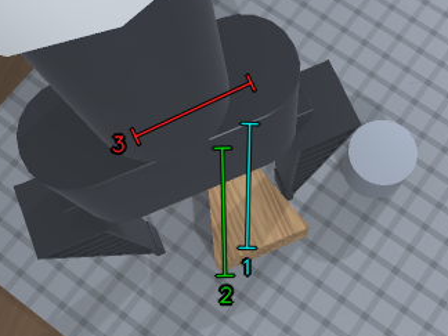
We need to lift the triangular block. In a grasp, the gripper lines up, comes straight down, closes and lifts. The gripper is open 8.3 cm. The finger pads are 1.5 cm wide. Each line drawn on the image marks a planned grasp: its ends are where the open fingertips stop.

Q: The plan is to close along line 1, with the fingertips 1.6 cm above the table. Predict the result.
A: A finger hits the triangular block on the way in.
